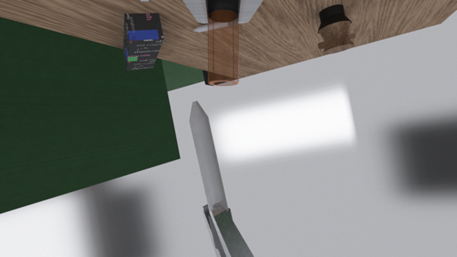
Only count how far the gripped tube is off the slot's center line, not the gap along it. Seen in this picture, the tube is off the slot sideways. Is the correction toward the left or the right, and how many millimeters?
Toward the right, 12 mm
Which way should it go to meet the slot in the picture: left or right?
Right
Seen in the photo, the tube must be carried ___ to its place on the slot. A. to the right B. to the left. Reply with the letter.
A
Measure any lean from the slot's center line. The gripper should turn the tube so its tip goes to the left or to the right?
So the tip goes to the right.
